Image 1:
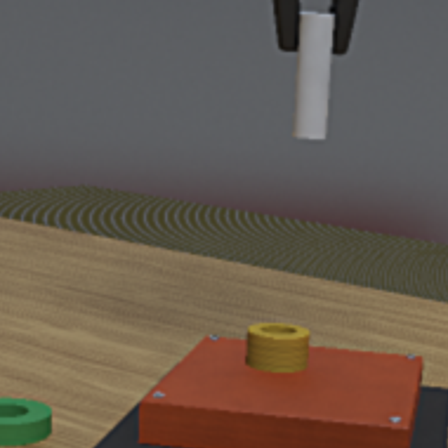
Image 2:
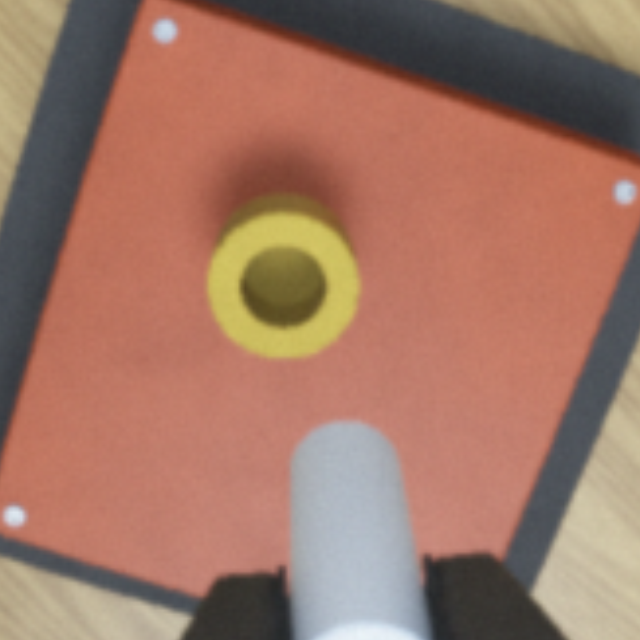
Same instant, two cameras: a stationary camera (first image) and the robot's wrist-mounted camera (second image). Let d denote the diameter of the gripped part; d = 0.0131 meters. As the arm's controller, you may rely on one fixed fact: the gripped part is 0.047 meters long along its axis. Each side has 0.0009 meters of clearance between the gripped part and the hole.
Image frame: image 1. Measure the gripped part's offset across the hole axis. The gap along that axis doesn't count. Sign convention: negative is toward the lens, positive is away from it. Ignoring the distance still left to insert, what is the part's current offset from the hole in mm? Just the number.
2

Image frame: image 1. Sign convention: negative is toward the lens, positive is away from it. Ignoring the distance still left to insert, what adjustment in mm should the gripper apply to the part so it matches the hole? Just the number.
-2

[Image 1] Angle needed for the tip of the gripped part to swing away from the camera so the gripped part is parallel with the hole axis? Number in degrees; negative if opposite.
0

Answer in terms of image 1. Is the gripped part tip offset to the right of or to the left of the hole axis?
right

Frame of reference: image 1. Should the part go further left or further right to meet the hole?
left
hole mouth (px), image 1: (278, 329)
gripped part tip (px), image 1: (309, 137)
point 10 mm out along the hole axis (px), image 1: (280, 306)
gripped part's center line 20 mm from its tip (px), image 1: (312, 85)
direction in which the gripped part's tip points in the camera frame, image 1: [-0.07, 0.97, 0.24]
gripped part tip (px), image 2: (345, 472)
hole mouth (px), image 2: (283, 287)
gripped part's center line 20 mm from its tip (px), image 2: (352, 549)
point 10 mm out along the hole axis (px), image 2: (283, 304)
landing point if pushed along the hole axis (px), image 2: (328, 283)
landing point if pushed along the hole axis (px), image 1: (296, 329)

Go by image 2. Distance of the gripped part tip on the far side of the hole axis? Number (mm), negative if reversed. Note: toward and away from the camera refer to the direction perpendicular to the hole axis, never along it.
0
